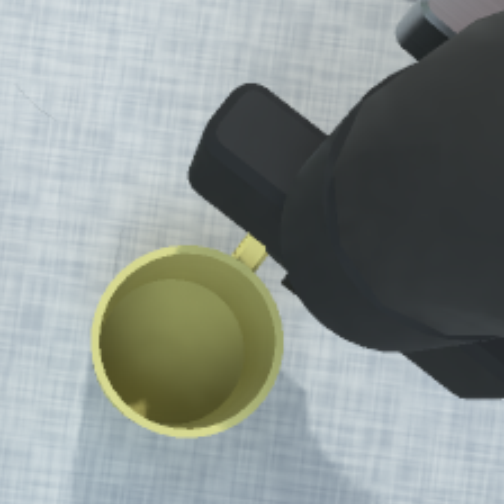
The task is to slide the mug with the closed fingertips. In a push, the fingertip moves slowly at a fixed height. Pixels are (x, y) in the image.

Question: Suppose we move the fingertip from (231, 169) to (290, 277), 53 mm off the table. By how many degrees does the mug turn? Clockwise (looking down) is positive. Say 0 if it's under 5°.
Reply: 36
